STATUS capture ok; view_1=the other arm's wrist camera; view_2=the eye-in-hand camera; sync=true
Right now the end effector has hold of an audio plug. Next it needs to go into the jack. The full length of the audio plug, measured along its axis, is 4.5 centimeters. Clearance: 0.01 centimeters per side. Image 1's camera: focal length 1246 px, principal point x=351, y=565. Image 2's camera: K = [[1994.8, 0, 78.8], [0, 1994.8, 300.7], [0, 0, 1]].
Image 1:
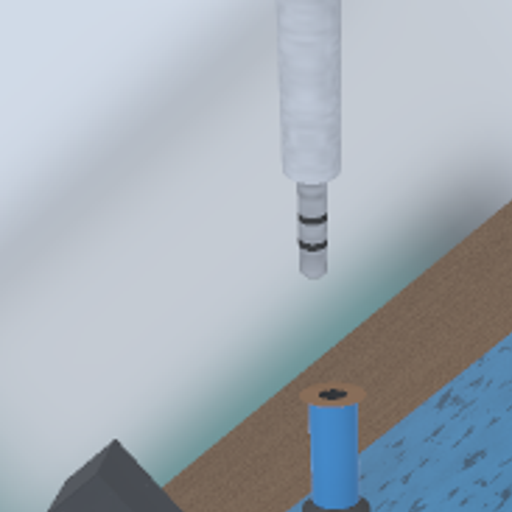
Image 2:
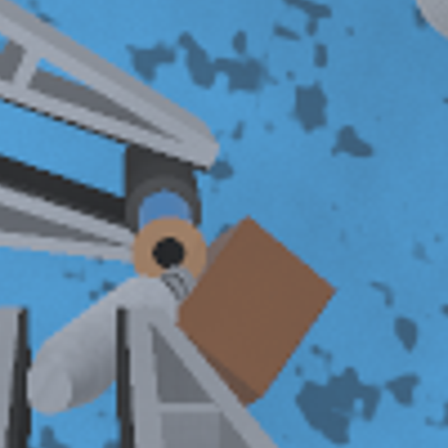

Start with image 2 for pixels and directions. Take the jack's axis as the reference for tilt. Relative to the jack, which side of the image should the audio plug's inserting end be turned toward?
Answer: Left

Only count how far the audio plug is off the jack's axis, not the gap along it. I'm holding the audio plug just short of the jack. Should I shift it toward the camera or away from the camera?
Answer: I should shift it away from the camera.

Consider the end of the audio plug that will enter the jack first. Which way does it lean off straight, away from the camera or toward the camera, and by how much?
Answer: Away from the camera, 8.2°

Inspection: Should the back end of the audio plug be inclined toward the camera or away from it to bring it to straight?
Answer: The back end should be inclined 8.2° away from the camera.

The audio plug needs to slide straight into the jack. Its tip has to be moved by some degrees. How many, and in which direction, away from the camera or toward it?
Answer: 8.2 degrees, toward the camera.
